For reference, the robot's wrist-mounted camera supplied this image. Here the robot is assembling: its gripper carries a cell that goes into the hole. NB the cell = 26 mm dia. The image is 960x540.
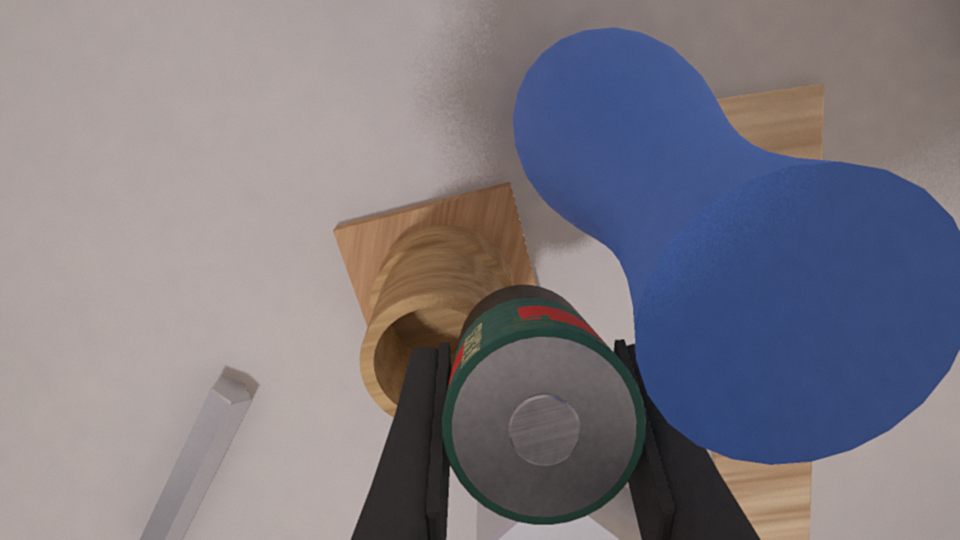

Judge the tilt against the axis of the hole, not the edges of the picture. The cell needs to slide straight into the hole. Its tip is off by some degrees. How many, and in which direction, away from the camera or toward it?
16 degrees, away from the camera.

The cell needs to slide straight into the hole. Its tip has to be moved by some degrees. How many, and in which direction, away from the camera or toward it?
16 degrees, toward the camera.

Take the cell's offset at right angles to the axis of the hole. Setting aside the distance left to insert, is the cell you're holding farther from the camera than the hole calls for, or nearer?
Nearer

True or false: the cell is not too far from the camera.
True

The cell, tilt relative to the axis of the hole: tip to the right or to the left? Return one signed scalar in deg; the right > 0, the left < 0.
1
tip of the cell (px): (523, 349)
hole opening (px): (436, 365)
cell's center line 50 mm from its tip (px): (544, 428)
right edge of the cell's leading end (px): (588, 349)
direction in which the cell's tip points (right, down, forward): [0.01, -0.09, 1.00]
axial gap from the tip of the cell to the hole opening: 7 mm
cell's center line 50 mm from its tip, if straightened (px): (544, 528)
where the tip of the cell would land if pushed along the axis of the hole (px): (521, 332)
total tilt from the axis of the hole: 16 degrees
